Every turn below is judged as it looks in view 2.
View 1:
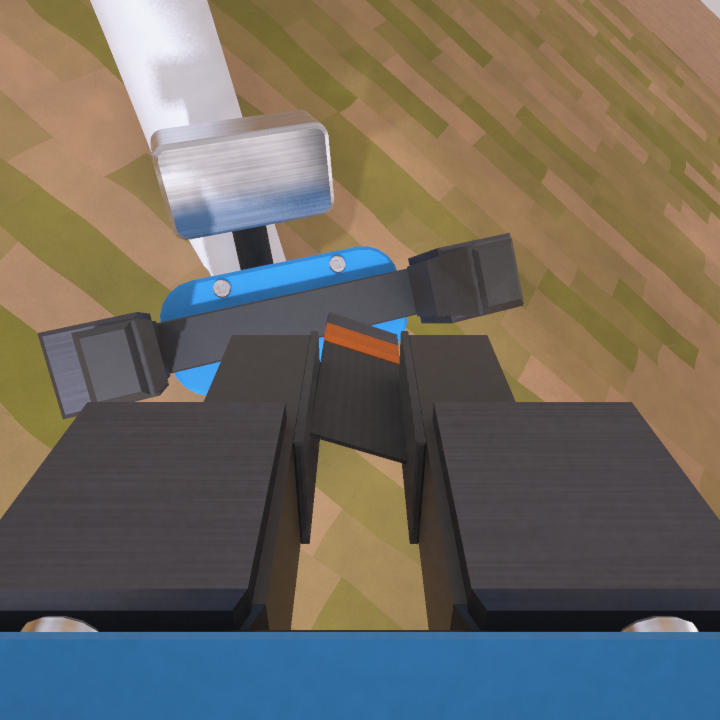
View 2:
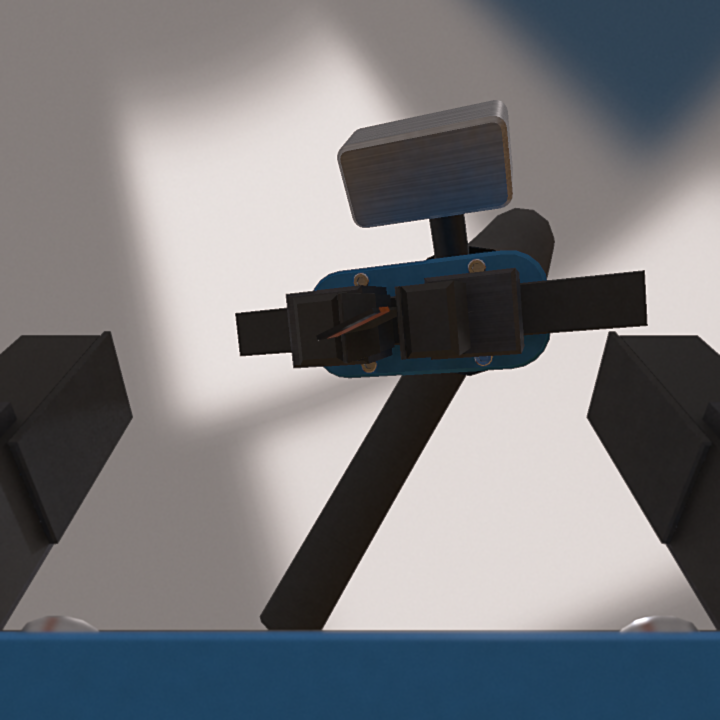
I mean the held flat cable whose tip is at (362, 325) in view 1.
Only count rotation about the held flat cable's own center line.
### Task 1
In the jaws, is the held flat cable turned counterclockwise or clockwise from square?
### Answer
counterclockwise
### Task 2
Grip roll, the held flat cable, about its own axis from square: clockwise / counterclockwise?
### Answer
counterclockwise
